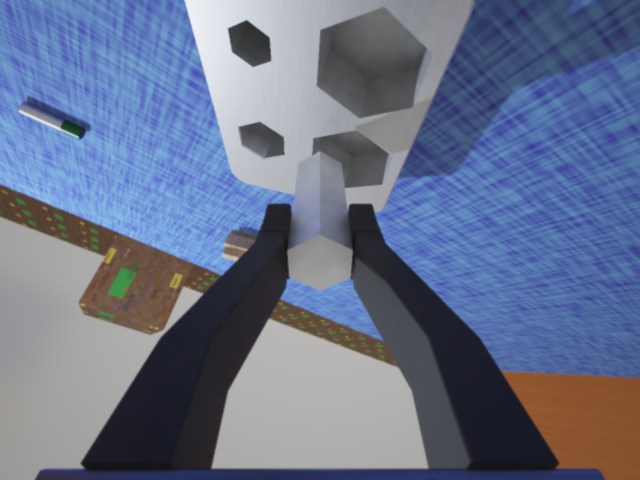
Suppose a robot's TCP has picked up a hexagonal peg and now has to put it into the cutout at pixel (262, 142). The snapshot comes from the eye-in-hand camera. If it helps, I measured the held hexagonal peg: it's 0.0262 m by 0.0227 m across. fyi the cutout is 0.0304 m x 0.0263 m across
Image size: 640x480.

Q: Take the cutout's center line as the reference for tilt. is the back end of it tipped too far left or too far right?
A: right
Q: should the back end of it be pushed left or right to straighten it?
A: left
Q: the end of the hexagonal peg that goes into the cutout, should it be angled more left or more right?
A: right
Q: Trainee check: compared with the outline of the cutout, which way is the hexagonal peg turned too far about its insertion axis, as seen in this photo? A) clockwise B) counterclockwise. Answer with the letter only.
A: B
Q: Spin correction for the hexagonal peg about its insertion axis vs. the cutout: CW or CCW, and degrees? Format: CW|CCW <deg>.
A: CW 7.1
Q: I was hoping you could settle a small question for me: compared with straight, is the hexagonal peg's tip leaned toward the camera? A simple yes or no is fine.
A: No
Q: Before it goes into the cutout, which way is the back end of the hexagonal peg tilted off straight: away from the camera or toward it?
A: The back end is tilted 29.6° toward the camera.
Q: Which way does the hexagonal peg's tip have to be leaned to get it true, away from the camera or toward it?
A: Toward
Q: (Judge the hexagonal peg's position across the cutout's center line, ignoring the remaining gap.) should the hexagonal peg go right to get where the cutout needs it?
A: no
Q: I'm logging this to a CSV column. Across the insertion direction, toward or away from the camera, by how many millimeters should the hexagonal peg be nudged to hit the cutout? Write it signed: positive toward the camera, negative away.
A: -16.7
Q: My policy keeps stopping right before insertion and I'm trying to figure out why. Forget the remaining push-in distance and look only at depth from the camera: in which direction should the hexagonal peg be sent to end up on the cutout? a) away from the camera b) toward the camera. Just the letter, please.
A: a
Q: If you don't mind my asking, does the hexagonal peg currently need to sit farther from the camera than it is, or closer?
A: farther
